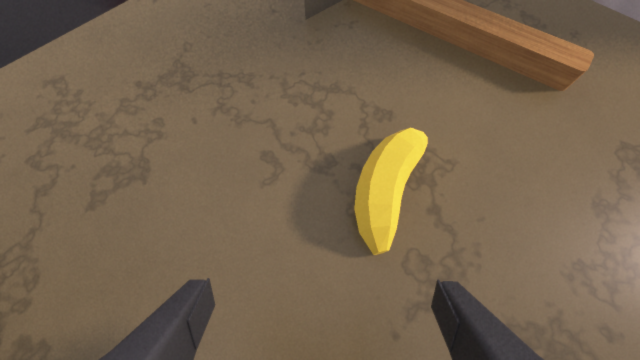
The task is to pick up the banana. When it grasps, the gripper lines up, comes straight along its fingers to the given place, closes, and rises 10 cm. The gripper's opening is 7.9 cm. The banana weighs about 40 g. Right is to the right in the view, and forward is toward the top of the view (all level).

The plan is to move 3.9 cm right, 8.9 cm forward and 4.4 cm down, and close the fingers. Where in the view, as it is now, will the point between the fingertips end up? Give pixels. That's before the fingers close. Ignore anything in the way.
(383, 144)

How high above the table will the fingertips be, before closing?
3.2 cm

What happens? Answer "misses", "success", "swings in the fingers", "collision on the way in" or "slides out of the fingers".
misses
